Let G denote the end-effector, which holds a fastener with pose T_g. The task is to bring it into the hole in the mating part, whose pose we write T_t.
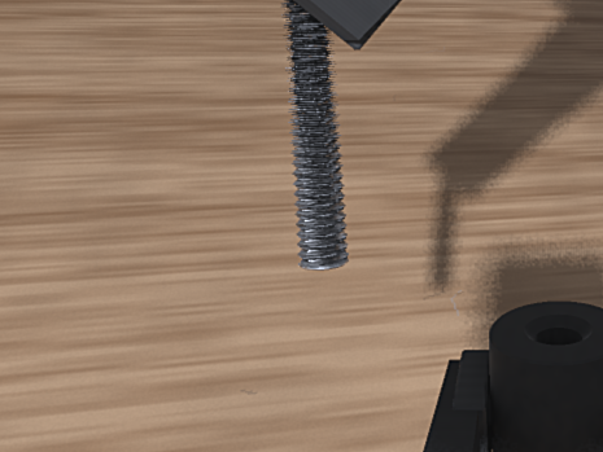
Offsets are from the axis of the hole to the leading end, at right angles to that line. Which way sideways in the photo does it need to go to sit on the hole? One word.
right
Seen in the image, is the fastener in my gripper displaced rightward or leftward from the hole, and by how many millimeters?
Leftward, 39.3 mm
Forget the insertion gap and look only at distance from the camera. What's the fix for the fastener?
Move it away from the camera.
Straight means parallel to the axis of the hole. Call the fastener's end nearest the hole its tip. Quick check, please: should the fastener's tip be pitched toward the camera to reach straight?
No
